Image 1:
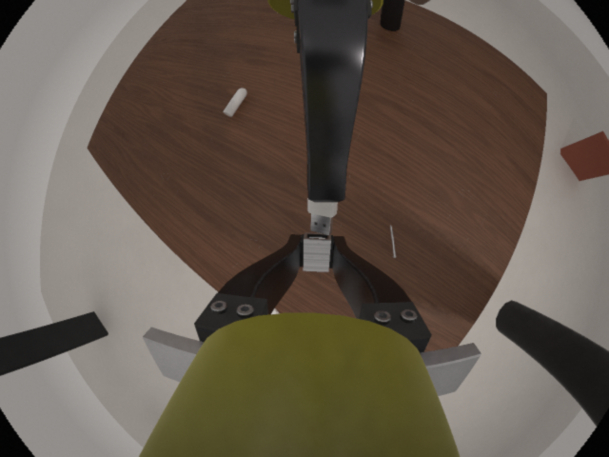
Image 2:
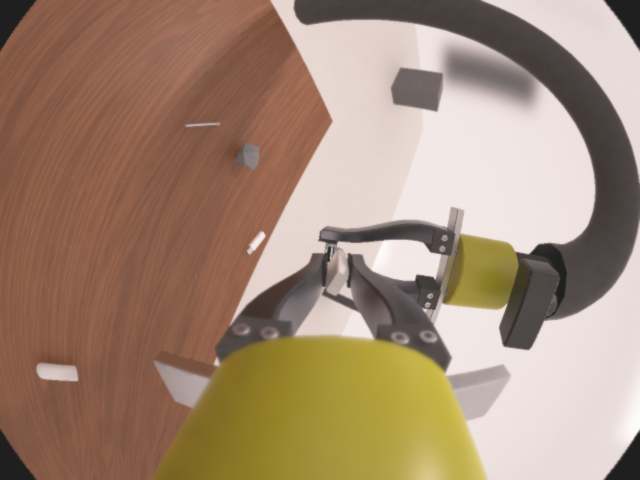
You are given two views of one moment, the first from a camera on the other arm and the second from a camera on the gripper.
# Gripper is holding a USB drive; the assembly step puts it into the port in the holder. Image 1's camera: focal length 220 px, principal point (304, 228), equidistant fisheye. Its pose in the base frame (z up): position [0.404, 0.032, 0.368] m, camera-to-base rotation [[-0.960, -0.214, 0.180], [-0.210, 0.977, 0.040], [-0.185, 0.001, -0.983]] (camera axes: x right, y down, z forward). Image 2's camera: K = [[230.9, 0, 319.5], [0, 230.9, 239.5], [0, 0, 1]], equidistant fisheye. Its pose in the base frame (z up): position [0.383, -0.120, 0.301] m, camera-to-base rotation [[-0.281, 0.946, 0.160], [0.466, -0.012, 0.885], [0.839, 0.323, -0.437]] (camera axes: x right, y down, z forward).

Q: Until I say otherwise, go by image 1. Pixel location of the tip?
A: (321, 231)
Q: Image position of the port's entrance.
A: (317, 236)
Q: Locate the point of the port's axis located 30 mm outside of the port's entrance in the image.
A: (319, 189)
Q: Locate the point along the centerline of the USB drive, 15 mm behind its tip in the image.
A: (322, 207)
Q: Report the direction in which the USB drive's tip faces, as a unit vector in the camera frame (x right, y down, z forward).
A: [-0.01, 0.89, 0.46]
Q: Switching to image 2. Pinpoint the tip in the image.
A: (336, 254)
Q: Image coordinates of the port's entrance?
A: (330, 254)
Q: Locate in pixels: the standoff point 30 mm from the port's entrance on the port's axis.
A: (328, 268)
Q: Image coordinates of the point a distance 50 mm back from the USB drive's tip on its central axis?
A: (337, 283)
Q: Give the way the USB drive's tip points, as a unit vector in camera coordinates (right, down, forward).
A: [0.06, -0.25, 0.97]
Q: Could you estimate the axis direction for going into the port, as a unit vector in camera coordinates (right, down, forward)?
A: [0.08, -0.25, 0.97]
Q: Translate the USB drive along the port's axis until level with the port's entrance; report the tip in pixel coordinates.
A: (336, 252)
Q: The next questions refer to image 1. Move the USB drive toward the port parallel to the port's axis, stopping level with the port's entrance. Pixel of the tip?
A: (320, 240)
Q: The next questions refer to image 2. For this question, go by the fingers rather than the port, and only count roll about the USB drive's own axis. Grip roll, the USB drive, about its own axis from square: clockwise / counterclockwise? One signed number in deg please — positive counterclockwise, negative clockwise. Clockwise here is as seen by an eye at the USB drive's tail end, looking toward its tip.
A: -28
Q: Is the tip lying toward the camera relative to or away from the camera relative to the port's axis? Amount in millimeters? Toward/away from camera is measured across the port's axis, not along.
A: toward, 2 mm
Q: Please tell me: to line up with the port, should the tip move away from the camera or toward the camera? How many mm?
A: away, 2 mm
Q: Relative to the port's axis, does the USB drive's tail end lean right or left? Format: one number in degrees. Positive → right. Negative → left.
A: 1
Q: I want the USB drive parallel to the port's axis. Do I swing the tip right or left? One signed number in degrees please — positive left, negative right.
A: -1
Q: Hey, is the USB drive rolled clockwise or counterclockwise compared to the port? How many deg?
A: clockwise, 24°
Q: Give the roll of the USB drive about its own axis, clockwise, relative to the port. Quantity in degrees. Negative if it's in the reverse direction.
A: 24
